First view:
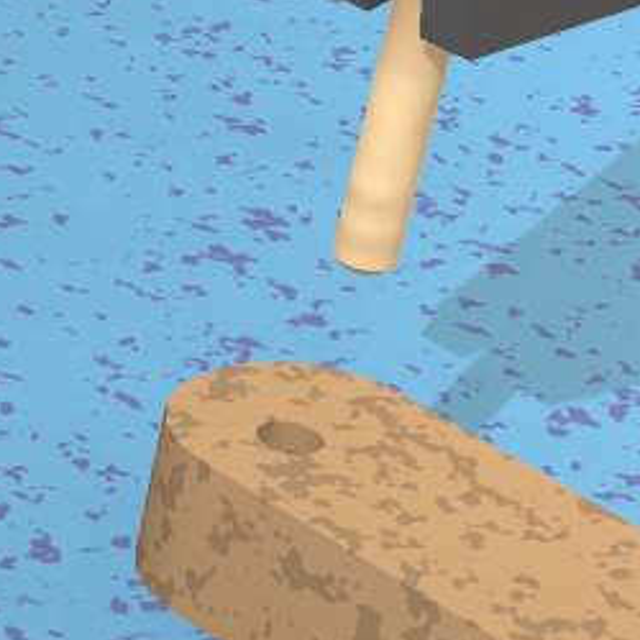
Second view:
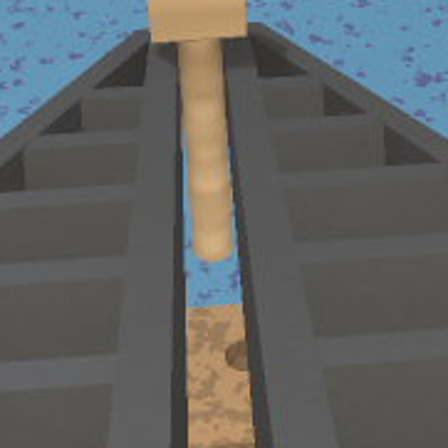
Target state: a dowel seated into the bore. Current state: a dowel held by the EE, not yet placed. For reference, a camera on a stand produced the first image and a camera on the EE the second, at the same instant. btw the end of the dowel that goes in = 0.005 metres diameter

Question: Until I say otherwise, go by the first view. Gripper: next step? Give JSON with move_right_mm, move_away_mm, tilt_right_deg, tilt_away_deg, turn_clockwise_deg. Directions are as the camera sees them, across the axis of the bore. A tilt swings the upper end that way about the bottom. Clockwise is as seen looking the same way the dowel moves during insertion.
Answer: {"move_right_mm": -2.4, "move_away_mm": 2.5, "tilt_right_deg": -1, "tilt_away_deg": 0, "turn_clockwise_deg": 0}
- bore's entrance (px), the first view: (290, 437)
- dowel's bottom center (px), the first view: (362, 264)
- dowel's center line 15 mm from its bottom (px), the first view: (407, 83)
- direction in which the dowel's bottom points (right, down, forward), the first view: [-0.09, 0.82, 0.57]
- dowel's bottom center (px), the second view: (213, 252)
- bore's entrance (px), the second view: (245, 355)
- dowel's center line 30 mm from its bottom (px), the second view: (199, 49)
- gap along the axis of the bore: 17.0 mm
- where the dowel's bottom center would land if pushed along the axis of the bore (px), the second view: (218, 354)
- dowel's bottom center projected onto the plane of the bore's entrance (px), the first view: (317, 458)

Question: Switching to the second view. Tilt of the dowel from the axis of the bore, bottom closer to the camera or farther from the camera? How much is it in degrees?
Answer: 0°
